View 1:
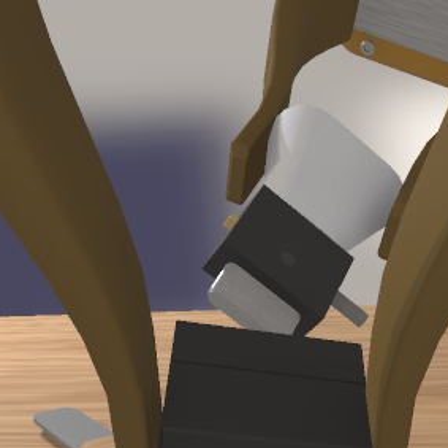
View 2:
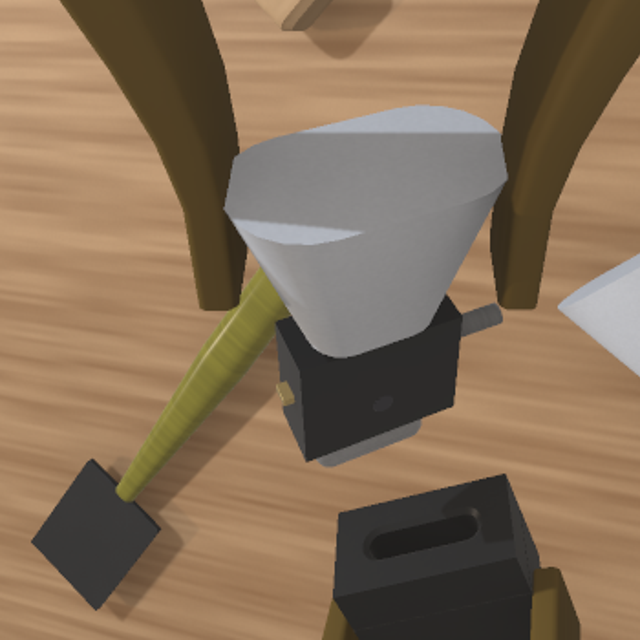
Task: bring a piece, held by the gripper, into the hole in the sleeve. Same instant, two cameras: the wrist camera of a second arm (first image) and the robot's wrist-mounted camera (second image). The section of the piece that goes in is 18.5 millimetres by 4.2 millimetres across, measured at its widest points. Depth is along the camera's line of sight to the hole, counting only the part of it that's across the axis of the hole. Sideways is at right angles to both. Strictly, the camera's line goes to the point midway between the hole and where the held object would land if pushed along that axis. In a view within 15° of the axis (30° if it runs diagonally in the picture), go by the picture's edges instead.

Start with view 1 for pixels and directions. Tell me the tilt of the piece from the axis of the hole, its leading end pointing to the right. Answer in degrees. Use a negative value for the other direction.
-21
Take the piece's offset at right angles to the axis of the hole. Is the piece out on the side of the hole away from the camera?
Yes
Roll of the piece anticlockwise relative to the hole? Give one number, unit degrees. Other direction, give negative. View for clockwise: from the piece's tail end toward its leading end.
24
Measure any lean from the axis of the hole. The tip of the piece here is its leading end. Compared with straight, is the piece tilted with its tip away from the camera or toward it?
It's tilted with its tip away from the camera.
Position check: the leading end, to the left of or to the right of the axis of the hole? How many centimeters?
left, 0.35 cm
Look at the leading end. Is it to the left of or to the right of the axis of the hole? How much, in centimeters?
left, 0.35 cm
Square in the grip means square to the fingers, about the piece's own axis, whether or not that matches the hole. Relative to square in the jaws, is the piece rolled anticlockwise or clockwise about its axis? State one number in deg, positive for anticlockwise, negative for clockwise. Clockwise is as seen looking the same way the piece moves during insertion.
24
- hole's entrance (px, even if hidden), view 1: [263, 368]
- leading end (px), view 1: [245, 321]
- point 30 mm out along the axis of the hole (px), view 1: [265, 267]
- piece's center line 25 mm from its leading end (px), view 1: [290, 246]
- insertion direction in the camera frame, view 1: [0.04, 0.69, -0.72]
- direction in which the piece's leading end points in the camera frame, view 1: [-0.32, 0.69, -0.65]
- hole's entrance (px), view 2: [421, 533]
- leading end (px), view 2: [368, 441]
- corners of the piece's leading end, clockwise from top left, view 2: [314, 451], [411, 414], [421, 432], [323, 470]
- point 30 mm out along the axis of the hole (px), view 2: [360, 414]
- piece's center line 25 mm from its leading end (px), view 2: [369, 339]
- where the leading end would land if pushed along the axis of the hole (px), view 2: [405, 512]
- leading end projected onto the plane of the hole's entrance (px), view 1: [242, 388]
